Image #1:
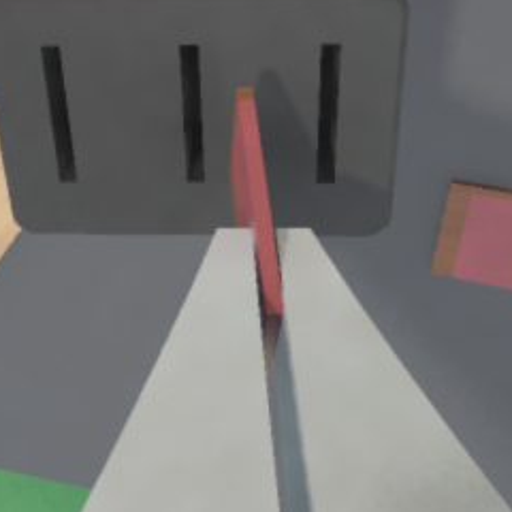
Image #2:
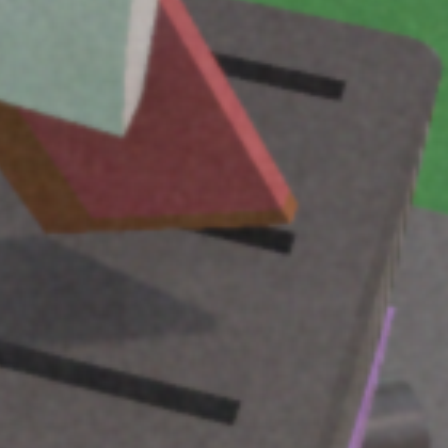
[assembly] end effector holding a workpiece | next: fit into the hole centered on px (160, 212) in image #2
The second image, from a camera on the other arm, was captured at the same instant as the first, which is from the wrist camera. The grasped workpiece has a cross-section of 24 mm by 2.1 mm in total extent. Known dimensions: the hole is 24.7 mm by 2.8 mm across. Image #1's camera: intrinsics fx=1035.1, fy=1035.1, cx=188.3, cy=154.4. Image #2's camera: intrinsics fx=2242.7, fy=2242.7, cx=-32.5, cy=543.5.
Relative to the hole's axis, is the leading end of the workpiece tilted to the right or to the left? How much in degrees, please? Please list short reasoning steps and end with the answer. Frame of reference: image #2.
Leading end at (168, 221)
10 mm back along its center line: (120, 147)
If it were straight, that would be at (176, 138)
The difference has a component of 55.4 px to the left
At about 12.11 px/mm, that's 55.4 / 12.11 = 4.6 mm
Its rear end leans asin(4.6 / 10) = 27° that way, so its leading end points to the right
Final answer: 27 degrees right
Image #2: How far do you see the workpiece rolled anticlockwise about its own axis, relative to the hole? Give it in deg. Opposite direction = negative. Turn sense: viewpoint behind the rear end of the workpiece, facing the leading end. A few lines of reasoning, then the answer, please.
Across its leading end, its midline runs from (50, 226) to (295, 215)
Matched to the hole, that would run from (48, 230) to (296, 210)
So it's rolled about 2° clockwise
Final answer: -2
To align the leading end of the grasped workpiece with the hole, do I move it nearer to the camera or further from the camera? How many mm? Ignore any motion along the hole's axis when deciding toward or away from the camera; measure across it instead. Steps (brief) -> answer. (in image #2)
Image #2: leading end at (168, 221), hole at (160, 212)
Image #1: leading end at (239, 131), hole at (192, 116)
Let g be the gap along the axis, d the offset away from image #2's camera, and s the offset to the right in image #2
s ≈ 0.8 mm
In image #2 it looks -0.7 mm out along the axis: 0.68 g + 0.73 d = -0.7
In image #1 it looks 6.9 mm across the axis (right is positive): -0.95 d - 0.32 s = 6.9
Solving: g = 7.1 mm, d = -7.5 mm
Final answer: 7.5 mm further
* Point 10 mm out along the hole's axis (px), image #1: (188, 155)
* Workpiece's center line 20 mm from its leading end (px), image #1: (257, 261)
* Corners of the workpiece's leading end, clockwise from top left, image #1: (236, 86), (252, 85), (242, 169), (229, 171)
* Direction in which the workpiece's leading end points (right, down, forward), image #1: [-0.09, -0.87, 0.48]
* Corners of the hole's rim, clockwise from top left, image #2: (34, 170), (297, 232), (289, 255), (25, 192)
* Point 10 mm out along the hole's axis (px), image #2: (168, 133)
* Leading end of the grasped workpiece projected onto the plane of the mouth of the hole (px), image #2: (162, 276)
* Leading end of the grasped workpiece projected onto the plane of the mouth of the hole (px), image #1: (240, 104)
